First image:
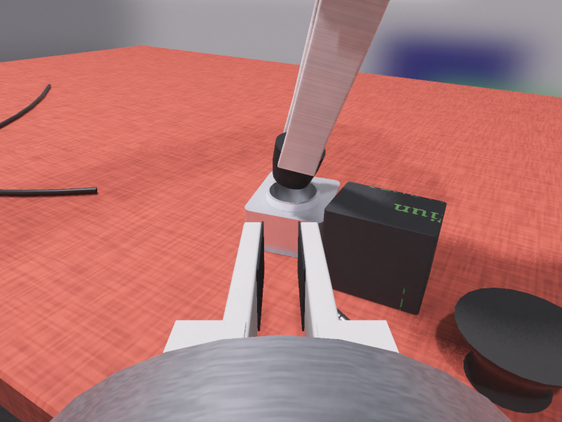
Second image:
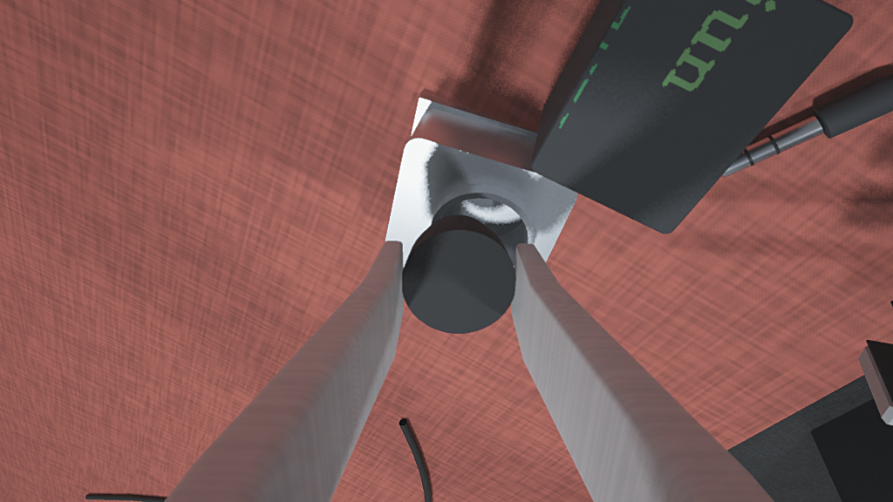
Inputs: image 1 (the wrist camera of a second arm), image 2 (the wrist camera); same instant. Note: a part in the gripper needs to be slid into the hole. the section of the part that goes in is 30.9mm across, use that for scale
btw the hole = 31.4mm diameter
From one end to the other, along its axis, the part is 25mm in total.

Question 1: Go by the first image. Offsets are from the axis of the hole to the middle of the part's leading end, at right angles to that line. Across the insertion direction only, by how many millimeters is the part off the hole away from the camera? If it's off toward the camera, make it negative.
+7 mm
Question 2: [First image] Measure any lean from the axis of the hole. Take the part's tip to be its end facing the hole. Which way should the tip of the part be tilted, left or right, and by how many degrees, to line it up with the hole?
Right, 13 degrees
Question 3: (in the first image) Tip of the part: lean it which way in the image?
Right
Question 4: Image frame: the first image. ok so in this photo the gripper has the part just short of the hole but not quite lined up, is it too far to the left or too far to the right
too far to the left
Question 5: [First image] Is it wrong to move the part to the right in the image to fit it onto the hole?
No
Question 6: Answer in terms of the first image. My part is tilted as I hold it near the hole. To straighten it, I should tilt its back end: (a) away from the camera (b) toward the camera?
a
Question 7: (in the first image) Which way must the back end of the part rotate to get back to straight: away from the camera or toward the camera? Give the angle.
Away from the camera, 9°
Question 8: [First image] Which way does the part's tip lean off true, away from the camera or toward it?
Away
